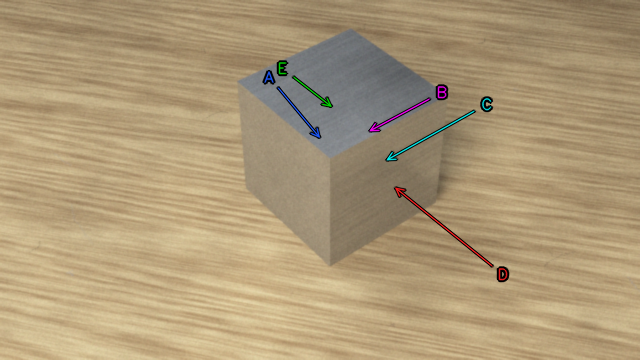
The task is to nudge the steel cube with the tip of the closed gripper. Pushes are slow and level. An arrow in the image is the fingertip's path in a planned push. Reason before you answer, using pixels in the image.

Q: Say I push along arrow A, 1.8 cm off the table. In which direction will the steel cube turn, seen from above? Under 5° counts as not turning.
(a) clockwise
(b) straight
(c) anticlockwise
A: Center of mass: [340, 144]
Path: [278, 87] to [319, 136]
The line of the push goes through the center of mass.
That leaves almost no lever to turn it.
Answer: b
